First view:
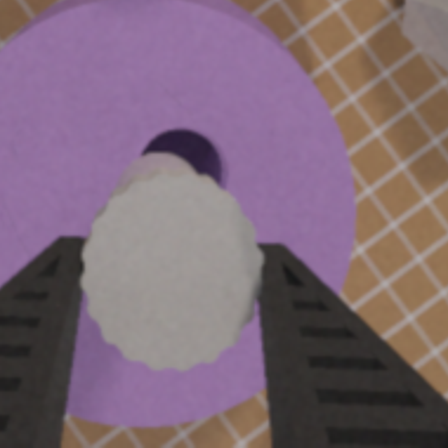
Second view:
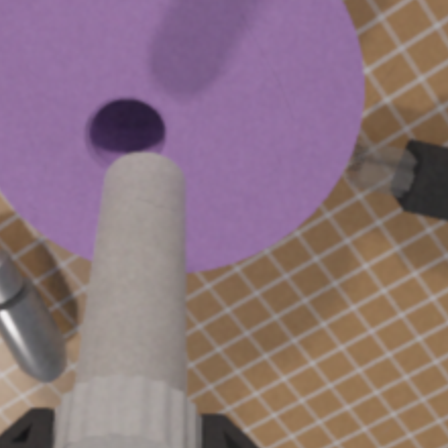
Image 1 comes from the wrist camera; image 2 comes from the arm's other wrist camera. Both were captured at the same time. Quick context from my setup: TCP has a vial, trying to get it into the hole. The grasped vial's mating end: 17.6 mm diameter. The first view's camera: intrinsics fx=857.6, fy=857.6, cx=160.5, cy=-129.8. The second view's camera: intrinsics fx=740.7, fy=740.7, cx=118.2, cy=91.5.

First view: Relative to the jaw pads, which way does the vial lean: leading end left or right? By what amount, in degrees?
3 degrees left

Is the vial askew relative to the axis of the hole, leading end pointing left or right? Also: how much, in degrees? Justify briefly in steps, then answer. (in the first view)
Leading end at (158, 200)
50 mm back along its center line: (168, 247)
If it were straight, that would be at (157, 336)
The difference has a component of 13.1 px right
At about 7.36 px/mm, that's 13.1 / 7.36 = 1.8 mm
Its tail end leans asin(1.8 / 50) = 2° that way, so its leading end points left
Final answer: 2 degrees left

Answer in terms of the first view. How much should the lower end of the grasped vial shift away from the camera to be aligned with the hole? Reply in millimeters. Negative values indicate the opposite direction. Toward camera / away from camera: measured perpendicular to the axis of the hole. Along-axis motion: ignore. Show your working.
The first view: leading end at (158, 200), hole at (180, 172)
The second view: leading end at (145, 182), hole at (127, 136)
Let g be the gap along the axis, d the offset away from the first view's camera, and s the offset to the right in the first view
s ≈ -4.5 mm
In the first view it looks 4.7 mm out along the axis: 0.32 g + 0.95 d + 0.03 s = 4.7
In the second view it looks 9.3 mm out along the axis: 0.39 g - 0.91 d + 0.11 s = 9.3
Solving: g = 20.7 mm, d = -1.9 mm
Final answer: 1.9

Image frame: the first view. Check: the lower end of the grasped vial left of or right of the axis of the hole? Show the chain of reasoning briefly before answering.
Leading end at (158, 200), hole at (180, 172)
Gap along the axis ≈ 20.7 mm
Pushed straight in, it lands at (159, 164)
Its miss has a component of 20.6 px left
Scale that way ≈ 4.6 px/mm
Offset = 20.6 / 4.6 = 4.5 mm
Final answer: Left

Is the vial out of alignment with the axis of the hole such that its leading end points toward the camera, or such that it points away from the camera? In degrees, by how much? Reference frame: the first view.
13 degrees away

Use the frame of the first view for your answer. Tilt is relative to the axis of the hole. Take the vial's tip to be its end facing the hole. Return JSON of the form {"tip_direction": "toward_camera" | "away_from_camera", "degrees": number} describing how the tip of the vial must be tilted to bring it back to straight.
{"tip_direction": "toward_camera", "degrees": 13}
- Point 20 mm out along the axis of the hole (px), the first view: (182, 207)
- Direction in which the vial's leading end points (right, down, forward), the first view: [-0.03, 0.24, 0.97]
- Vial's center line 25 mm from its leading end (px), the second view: (139, 268)
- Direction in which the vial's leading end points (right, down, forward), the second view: [0.08, -0.54, 0.84]
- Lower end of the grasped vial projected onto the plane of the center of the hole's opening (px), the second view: (146, 143)
